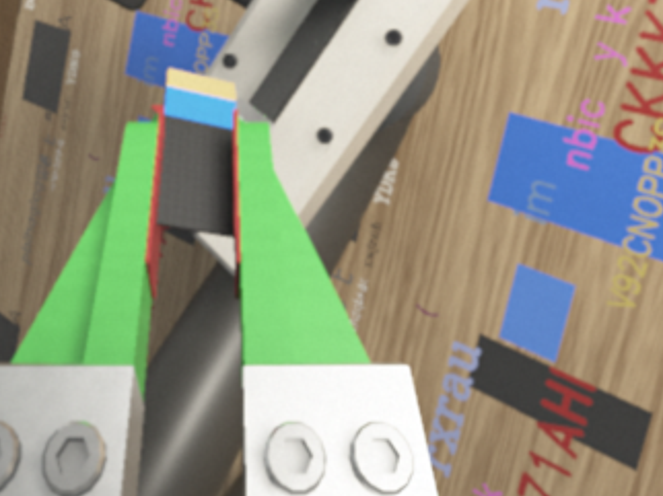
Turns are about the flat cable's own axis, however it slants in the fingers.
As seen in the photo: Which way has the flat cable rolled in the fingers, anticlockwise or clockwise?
Clockwise
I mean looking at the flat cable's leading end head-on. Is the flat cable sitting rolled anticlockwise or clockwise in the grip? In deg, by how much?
Anticlockwise, 18.9°
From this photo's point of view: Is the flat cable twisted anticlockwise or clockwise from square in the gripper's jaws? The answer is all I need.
Clockwise
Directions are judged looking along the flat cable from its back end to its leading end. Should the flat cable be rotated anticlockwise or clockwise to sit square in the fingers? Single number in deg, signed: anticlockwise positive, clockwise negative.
+18.9
